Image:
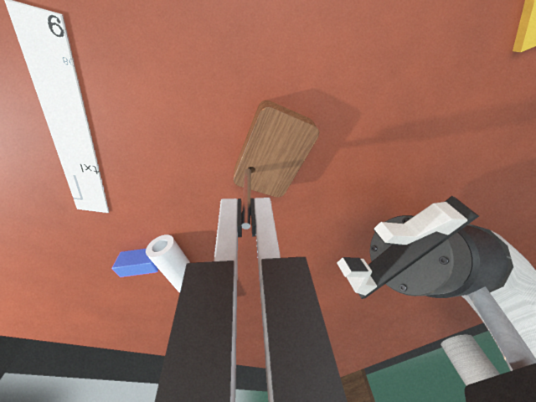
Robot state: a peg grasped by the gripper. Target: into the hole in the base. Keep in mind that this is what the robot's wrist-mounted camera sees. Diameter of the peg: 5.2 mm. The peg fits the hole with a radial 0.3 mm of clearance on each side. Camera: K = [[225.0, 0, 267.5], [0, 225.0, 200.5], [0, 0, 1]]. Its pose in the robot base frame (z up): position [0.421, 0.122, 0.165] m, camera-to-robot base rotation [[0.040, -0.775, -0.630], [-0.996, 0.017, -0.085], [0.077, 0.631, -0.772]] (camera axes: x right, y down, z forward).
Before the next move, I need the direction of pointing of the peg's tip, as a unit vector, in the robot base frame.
[0.06, -0.03, -1.00]

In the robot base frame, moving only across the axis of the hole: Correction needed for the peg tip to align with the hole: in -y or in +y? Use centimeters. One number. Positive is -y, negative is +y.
0.3

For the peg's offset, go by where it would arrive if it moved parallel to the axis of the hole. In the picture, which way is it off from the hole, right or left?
left

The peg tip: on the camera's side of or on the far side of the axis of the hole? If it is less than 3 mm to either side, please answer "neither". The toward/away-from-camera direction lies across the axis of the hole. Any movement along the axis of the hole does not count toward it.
neither

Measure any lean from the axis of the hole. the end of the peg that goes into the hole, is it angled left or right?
right

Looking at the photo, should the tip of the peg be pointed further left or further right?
It should be pointed further left.

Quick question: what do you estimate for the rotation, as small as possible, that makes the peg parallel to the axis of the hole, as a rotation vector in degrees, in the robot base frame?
[2, 3, 0]
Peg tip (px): (248, 171)
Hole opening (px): (251, 170)
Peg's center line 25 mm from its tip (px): (247, 192)
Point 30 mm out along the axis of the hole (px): (252, 194)
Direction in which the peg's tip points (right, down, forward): [-0.04, -0.68, 0.73]
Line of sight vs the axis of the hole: 31 deg
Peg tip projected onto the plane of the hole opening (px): (248, 170)
